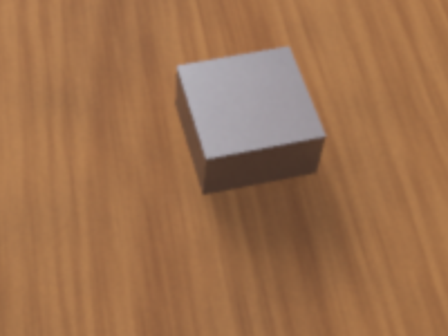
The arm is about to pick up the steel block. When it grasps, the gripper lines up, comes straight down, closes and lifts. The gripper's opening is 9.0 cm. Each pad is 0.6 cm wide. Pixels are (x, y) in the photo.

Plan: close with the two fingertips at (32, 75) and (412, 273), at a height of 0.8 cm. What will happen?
It slips out as the fingers close.
